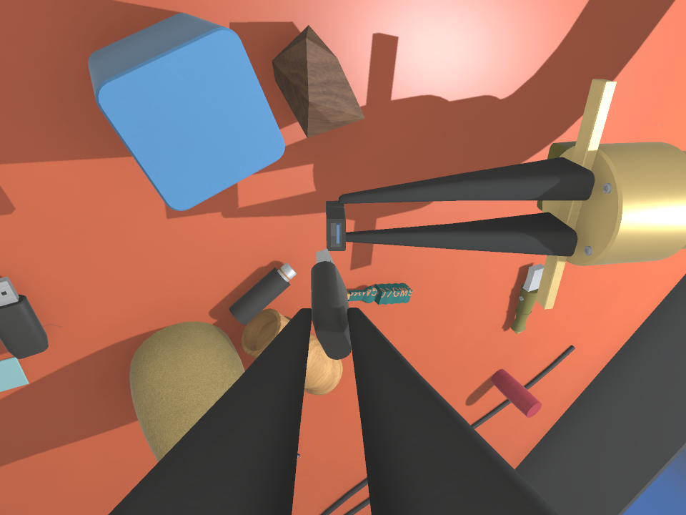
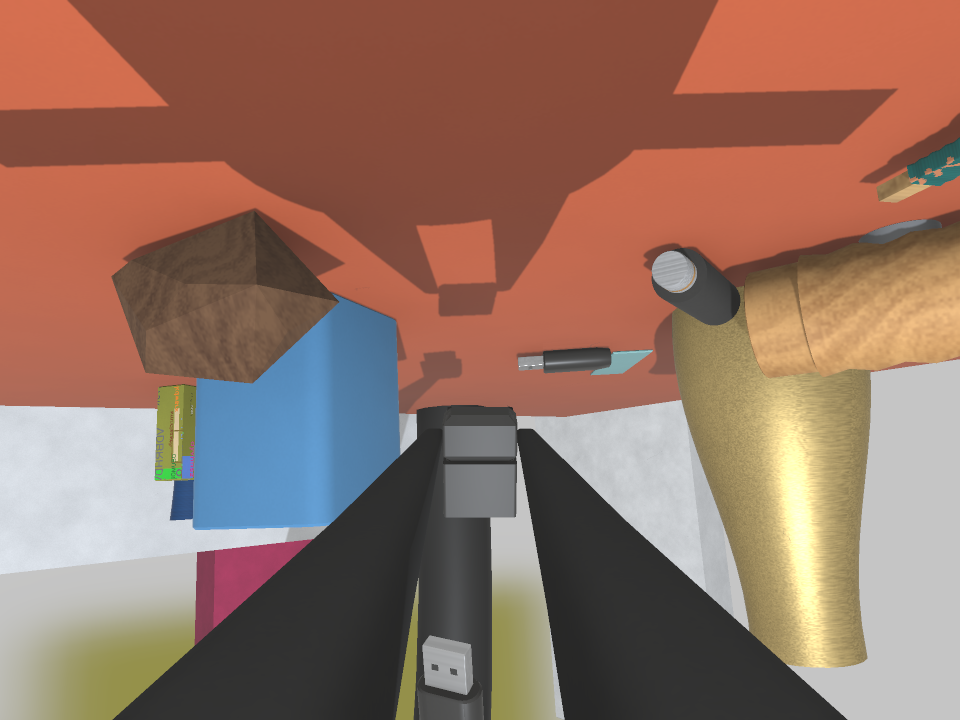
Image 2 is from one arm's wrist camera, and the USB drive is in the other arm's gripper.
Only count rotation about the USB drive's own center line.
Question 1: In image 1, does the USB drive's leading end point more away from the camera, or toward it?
Away
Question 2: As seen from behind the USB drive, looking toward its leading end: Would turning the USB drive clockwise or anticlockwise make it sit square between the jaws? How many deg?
21 deg clockwise
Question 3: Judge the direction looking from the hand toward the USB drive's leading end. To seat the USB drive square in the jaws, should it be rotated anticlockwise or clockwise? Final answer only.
Clockwise
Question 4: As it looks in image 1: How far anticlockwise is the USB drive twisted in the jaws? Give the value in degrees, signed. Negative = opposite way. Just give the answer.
21
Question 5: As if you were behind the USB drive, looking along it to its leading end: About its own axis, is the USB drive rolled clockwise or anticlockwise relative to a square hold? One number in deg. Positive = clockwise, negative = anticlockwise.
-21
